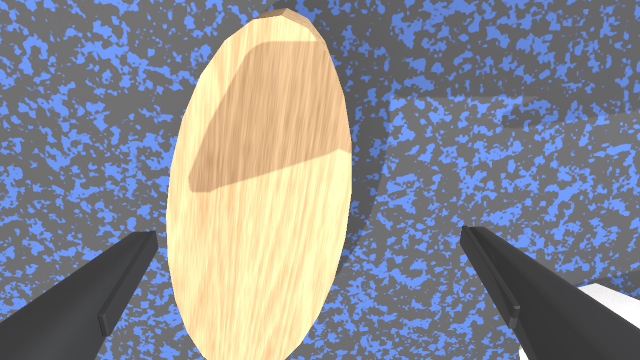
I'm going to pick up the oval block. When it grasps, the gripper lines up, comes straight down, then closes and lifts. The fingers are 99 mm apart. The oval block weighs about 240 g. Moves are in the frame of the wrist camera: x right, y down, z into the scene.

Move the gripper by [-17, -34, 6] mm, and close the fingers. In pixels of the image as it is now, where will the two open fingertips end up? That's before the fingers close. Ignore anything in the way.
[112, 137] and [405, 134]

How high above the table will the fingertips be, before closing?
55 mm

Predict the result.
The fingers miss it, and close on air.

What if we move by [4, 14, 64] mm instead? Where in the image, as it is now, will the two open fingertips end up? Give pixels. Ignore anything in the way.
[214, 251] and [427, 248]

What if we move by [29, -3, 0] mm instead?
[246, 230] and [548, 226]

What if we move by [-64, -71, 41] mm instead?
[39, 54] and [278, 53]

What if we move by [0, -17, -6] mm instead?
[151, 188] and [465, 184]

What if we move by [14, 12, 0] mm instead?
[201, 276] and [503, 271]

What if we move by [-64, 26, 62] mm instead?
[66, 278] and [282, 274]

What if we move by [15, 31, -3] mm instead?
[201, 336] and [508, 330]

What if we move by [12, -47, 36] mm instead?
[218, 111] and [461, 109]
